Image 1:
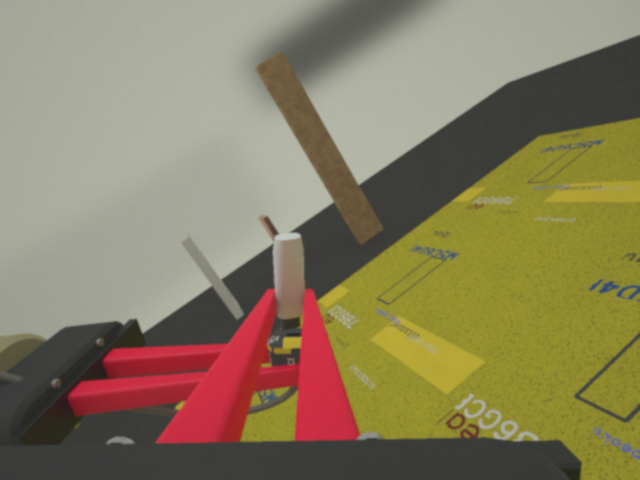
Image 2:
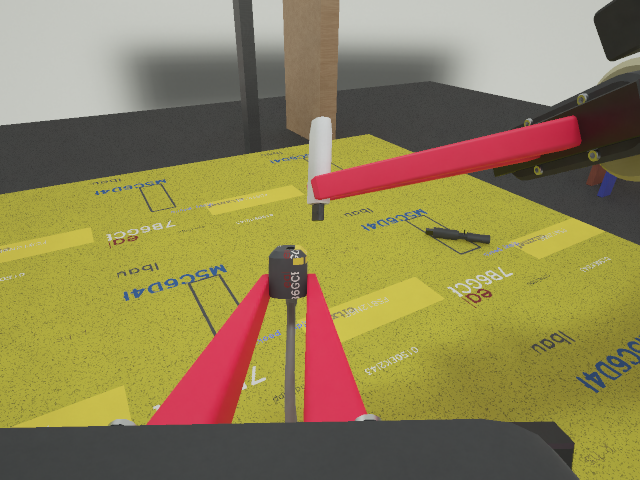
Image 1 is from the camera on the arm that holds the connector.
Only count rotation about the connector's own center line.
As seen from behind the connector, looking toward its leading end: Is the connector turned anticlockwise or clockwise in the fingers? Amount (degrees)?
Anticlockwise, 17°
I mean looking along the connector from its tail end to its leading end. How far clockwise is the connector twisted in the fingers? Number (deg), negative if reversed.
-17
